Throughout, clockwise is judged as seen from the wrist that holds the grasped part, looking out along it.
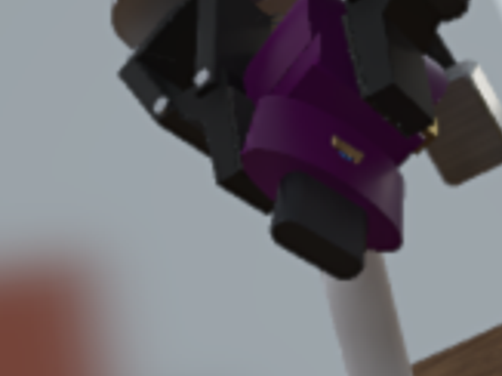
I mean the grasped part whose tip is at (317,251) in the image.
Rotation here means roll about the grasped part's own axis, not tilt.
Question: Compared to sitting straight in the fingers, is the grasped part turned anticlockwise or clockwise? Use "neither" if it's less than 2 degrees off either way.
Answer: clockwise
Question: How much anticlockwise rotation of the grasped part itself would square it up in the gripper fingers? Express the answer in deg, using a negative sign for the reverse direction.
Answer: 20
